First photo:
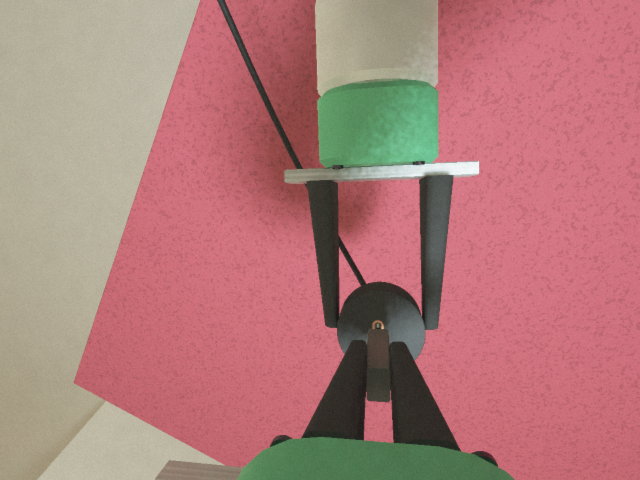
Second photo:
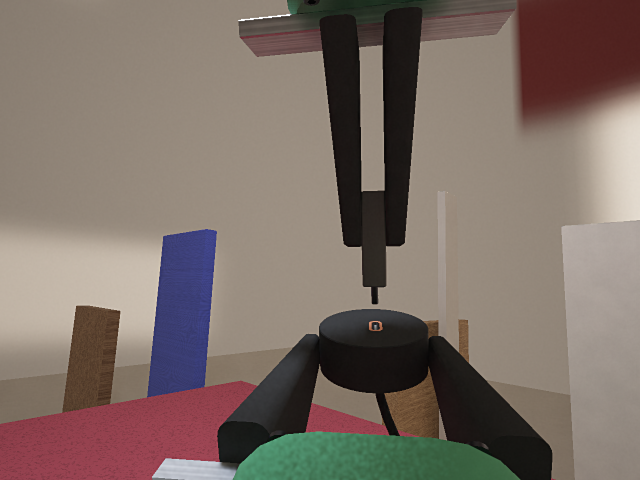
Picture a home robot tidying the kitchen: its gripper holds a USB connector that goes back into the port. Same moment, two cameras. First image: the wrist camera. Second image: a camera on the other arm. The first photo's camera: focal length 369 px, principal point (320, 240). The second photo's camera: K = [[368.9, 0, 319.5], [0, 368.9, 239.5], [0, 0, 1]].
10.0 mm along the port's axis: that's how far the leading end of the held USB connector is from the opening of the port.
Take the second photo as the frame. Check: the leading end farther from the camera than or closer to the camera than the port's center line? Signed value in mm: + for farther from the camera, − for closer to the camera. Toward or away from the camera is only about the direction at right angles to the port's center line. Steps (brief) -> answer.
The second photo: leading end at (374, 301), port at (375, 325)
The first photo: leading end at (378, 336), port at (378, 331)
Let g be the gap along the axis, d the offset away from the second photo's camera, and s the offset to the right in the second photo
s ≈ -0.1 mm
In the second photo it looks 8.8 mm out along the axis: 0.94 g + 0.34 d = 8.8
In the first photo it looks 2.2 mm out along the axis: 0.37 g + 0.93 d + 0.01 s = 2.2
Solving: g = 9.9 mm, d = -1.6 mm
Final answer: -1.6
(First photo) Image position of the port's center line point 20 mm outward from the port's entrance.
(378, 349)
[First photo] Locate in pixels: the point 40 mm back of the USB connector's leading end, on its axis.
(378, 384)
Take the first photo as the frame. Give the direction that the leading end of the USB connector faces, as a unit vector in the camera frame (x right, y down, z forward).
[0.15, -0.14, 0.98]
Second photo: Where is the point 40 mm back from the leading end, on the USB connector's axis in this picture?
(373, 193)
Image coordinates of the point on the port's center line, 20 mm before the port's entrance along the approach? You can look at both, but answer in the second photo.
(374, 274)
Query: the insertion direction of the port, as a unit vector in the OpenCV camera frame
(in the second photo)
[0.03, 0.99, 0.12]
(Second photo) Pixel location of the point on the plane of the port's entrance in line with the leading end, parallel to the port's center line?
(375, 327)
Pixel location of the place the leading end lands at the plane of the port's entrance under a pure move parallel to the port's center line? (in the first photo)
(378, 327)
